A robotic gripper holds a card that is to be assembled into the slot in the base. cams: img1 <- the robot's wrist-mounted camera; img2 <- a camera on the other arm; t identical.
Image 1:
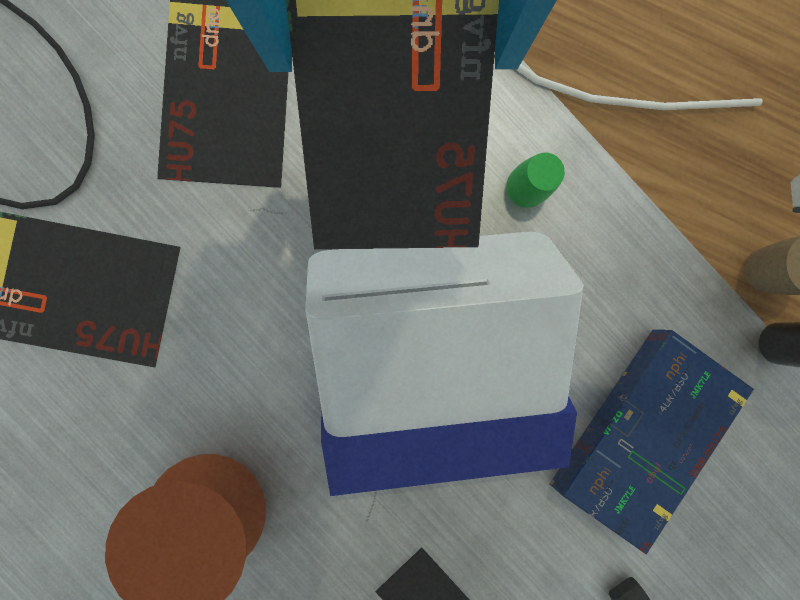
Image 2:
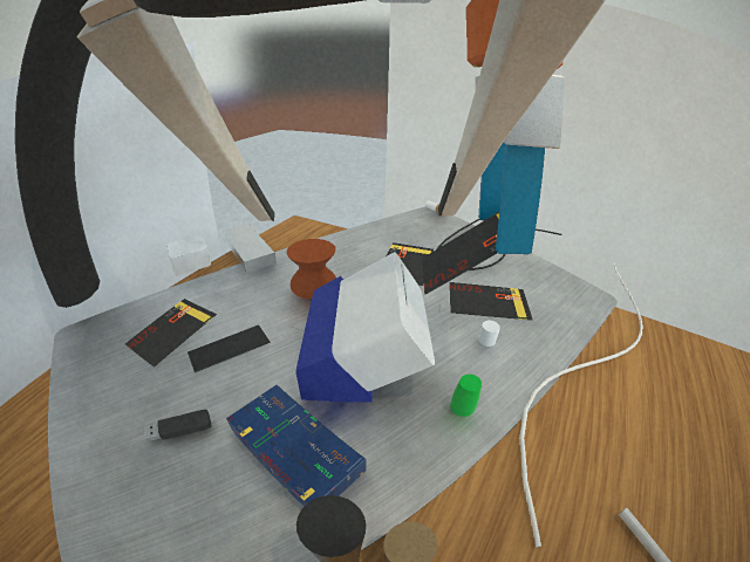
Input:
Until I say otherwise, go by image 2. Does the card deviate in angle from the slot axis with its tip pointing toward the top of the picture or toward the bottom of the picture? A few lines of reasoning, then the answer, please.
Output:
Tip at x=423, y=275
50 mm back along its center line: x=480, y=241
If it were straight, that would be at x=482, y=244
The difference has a component of 3.5 px toward the top of the picture
At about 1.38 px/mm, that's 3.5 / 1.38 = 2.5 mm
Its tail end leans asin(2.5 / 50) = 3° that way, so its tip points toward the bottom of the picture
Final answer: Down
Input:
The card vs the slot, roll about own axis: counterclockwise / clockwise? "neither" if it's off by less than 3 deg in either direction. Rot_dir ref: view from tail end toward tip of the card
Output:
Clockwise
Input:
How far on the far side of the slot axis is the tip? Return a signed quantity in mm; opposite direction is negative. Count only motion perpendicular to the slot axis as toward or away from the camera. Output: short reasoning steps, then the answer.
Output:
Image 2: tip at x=423, y=275, slot at x=404, y=283
Image 1: tip at x=396, y=248, slot at x=406, y=289
Let g be the gap along the axis, d the offset away from image 2's camera, and s the offset downward in image 2
s ≈ 0.9 mm
In image 2 it looks 15.2 mm out along the axis: 0.97 g + 0.22 d = 15.2
In image 1 it looks -2.6 mm across the axis (right is positive): -0.89 d + 0.46 s = -2.6
Solving: g = 14.9 mm, d = 3.4 mm
Final answer: +3.4
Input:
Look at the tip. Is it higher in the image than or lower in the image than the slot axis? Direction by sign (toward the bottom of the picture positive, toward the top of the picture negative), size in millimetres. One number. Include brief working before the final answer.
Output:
Tip at x=423, y=275, slot at x=404, y=283
Gap along the axis ≈ 14.8 mm
Pushed straight in, it lands at x=406, y=283
Its miss has a component of 1.2 px toward the bottom of the picture
Scale that way ≈ 1.32 px/mm
Offset = 1.2 / 1.32 = 0.9 mm
Final answer: +0.9
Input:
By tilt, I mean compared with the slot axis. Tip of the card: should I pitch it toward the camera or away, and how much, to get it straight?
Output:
Toward, 4°
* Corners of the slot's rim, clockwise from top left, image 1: x=323, y=295, x=486, y=279, x=488, y=283, x=323, y=300
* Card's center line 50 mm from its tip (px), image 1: x=394, y=93
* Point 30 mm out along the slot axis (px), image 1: x=402, y=207
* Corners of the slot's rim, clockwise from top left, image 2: x=401, y=262, x=402, y=265, x=408, y=307, x=406, y=304
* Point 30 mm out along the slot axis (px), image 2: x=440, y=265
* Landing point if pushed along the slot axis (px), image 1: x=398, y=286
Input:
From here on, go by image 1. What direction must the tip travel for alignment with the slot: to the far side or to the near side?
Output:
Near side
